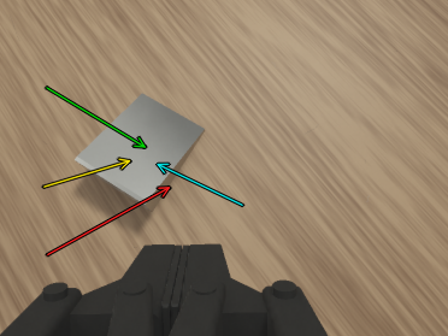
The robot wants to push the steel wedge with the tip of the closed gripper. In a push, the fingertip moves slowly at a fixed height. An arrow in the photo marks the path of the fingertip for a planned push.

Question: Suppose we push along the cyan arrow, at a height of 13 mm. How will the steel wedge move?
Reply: It slides along with almost no turn.

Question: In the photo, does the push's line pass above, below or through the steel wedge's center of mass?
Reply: Through it

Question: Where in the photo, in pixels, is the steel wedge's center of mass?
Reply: (137, 156)

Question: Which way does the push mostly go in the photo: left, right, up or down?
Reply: left

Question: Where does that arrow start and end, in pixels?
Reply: From (242, 205) to (157, 164)
